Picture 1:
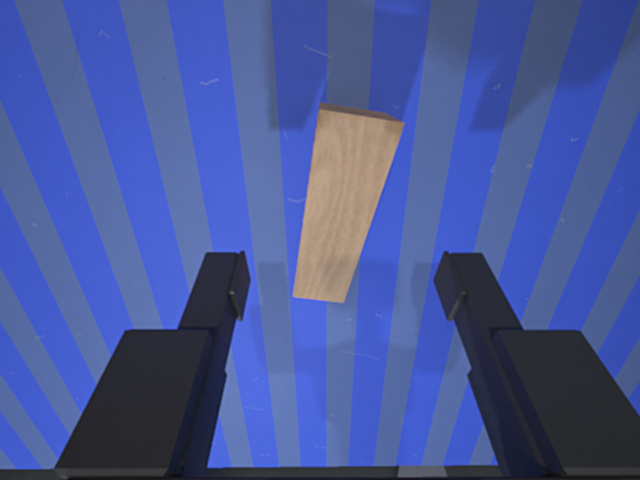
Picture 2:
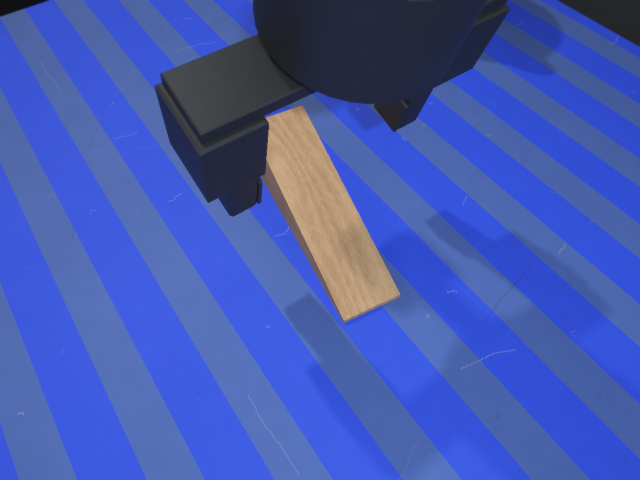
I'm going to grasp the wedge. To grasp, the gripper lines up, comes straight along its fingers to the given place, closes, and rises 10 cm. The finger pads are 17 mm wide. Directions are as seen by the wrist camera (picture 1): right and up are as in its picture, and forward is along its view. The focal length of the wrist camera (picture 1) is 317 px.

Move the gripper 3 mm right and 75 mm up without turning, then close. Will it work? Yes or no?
No
